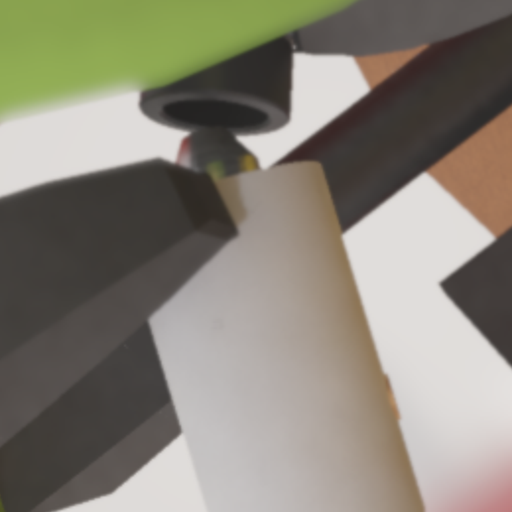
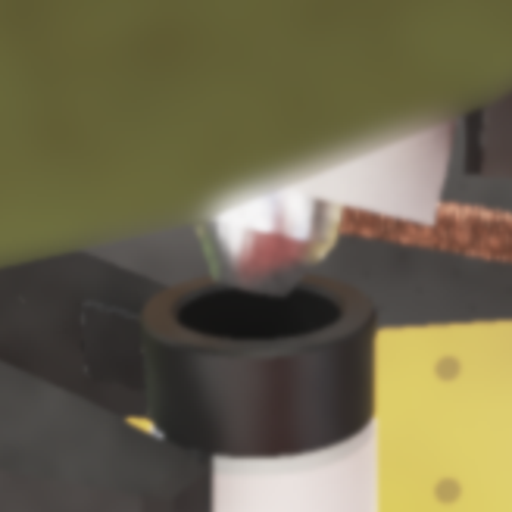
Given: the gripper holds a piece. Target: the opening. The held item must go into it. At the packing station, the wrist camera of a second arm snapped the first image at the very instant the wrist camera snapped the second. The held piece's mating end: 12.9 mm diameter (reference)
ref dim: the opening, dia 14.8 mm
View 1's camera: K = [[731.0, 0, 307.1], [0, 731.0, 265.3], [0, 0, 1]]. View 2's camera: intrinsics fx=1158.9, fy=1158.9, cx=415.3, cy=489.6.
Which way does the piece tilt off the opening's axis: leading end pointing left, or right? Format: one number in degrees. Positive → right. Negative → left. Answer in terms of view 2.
-14.2
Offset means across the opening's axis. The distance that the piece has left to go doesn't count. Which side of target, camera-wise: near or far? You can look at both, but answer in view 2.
Near.
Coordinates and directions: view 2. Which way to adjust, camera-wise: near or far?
Far.
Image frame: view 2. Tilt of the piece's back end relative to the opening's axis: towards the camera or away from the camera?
away
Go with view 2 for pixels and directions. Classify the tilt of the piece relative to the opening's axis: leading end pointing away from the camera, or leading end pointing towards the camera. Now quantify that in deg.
14.2° towards
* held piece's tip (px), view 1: (203, 134)
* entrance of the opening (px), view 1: (215, 117)
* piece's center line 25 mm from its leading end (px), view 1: (255, 305)
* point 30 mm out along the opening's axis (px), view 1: (204, 332)
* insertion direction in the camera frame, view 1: [0.04, -1.00, 0.09]
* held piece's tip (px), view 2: (249, 287)
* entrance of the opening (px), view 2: (259, 307)
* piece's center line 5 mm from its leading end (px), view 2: (261, 230)
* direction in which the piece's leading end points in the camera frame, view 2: [-0.23, 0.95, 0.22]
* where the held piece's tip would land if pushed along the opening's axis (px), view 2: (250, 313)
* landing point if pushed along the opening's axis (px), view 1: (204, 116)
